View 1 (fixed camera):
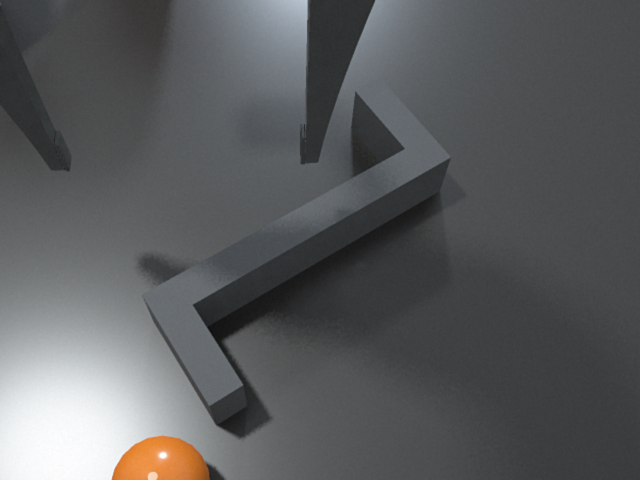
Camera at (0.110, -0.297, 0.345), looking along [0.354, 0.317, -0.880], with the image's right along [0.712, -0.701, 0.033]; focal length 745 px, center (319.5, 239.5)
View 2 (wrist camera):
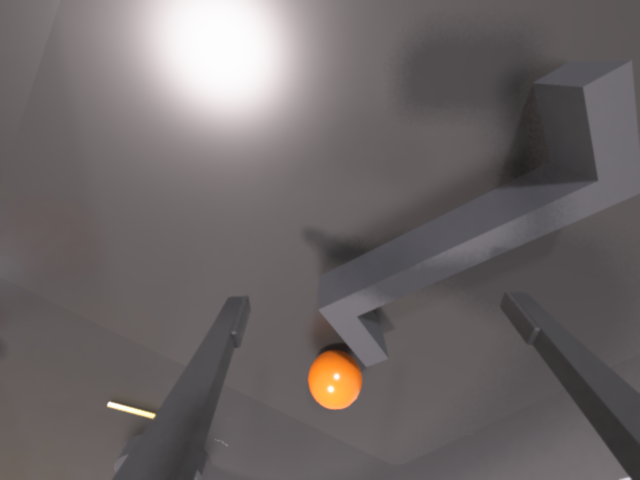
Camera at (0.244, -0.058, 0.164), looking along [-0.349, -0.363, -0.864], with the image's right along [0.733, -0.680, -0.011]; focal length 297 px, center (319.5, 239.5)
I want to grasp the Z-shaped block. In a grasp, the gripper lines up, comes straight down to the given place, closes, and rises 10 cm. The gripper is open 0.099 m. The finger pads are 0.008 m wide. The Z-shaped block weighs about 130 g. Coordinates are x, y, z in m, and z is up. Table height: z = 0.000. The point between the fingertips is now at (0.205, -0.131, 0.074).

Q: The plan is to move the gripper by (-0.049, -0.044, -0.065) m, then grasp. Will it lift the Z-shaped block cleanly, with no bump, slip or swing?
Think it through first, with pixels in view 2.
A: Open fingertips: (272, 309) and (414, 307)
Their height above the table: 0.009 m
Way in: clear.
The fingers overlap it by 0.024 m from their tips.
Width at the pads: 0.022 m
Once gripped, the pads press on it about 25° from head-on.
Weight: about 130 g
Center of mass: (449, 242), 0.078 m horizontally from the middle of where it's gripped
That's more twist than the pads can resist.
Answer: No.

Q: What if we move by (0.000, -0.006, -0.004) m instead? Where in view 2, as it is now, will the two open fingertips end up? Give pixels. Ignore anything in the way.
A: (262, 303) and (503, 300)

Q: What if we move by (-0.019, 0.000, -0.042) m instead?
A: (244, 266) and (427, 263)
